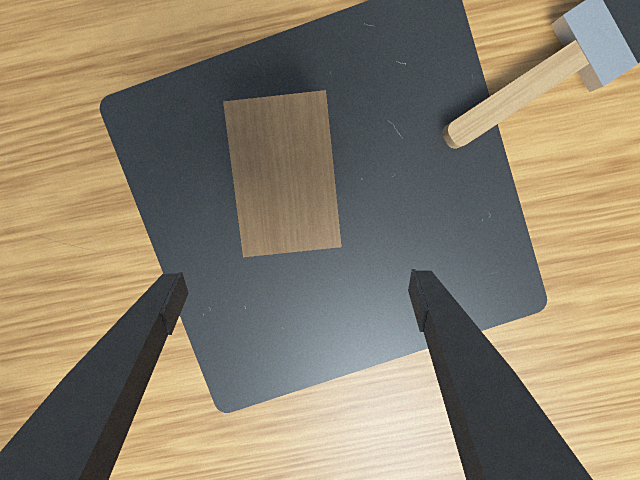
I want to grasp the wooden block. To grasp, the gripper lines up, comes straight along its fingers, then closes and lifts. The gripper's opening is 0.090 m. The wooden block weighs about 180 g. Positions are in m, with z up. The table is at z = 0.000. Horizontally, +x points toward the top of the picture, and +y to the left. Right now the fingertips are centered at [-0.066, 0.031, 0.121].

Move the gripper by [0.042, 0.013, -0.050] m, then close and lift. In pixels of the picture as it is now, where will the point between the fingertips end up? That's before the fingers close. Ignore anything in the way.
[277, 183]

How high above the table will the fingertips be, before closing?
0.071 m

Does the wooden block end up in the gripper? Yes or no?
No
